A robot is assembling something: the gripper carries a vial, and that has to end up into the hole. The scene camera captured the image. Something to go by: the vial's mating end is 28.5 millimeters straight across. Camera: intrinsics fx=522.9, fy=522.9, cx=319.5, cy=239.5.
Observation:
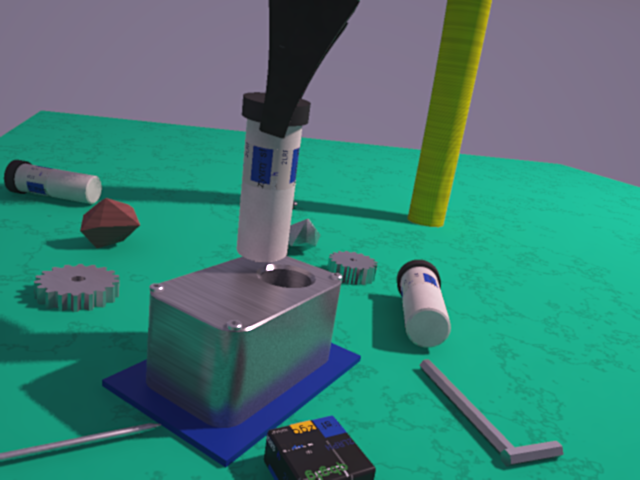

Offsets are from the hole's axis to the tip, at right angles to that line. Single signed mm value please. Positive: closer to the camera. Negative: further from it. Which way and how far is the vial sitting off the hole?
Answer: -12.4
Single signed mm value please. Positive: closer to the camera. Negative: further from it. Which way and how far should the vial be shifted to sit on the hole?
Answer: 12.4
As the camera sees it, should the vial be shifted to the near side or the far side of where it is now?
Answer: the near side
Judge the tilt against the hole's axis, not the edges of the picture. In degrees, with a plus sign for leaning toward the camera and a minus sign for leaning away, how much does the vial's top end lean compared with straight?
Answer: +6°
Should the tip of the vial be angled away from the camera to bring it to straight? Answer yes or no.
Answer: no
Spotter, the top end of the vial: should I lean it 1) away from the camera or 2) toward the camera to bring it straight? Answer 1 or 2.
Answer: 1
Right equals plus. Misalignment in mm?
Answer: -15.3 mm
